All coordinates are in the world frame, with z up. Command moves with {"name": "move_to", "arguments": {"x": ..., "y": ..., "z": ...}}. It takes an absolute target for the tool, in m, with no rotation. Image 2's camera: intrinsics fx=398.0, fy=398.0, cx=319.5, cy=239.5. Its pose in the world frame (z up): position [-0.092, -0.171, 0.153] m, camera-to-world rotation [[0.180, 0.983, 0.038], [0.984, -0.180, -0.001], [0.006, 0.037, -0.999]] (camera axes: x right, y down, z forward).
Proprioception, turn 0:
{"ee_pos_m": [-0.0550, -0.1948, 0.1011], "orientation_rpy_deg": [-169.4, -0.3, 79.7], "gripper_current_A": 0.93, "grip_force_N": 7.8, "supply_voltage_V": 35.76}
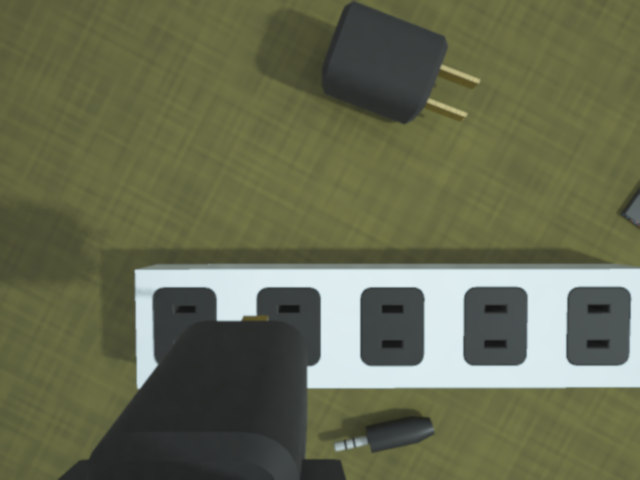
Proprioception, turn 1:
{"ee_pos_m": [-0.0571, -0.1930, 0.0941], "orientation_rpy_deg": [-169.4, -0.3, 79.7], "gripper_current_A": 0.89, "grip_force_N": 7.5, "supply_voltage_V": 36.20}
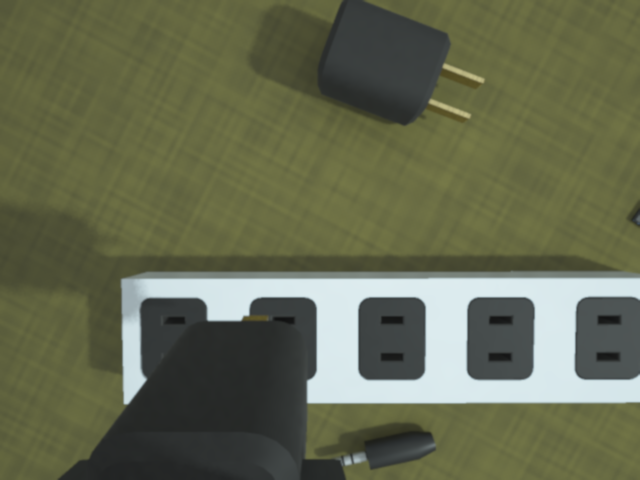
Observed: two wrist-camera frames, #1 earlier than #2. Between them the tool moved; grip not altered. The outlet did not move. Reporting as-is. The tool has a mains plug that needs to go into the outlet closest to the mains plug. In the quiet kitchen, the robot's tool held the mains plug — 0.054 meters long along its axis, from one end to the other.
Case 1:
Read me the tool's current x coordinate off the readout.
-0.0571 m

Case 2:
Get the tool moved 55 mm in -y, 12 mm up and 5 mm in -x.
{"name": "move_to", "arguments": {"x": -0.0621, "y": -0.2480, "z": 0.1061}}
